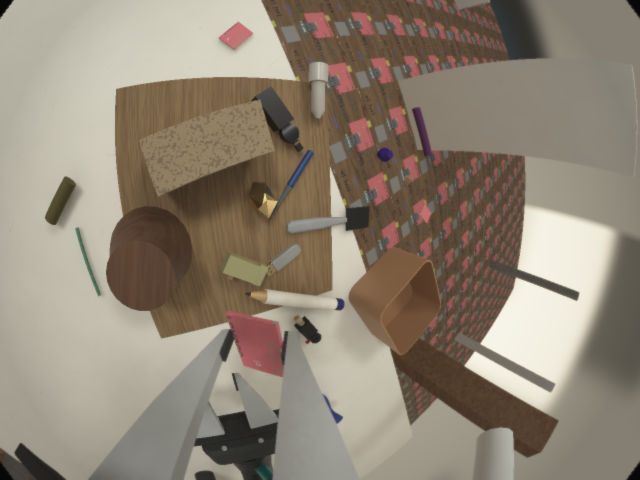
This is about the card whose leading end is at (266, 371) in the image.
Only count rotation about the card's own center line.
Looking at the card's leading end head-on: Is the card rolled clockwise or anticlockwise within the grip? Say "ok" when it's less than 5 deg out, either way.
anticlockwise
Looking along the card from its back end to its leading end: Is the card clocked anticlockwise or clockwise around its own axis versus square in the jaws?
clockwise
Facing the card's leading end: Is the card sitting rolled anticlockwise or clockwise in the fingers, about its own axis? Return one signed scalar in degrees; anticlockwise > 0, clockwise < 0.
20
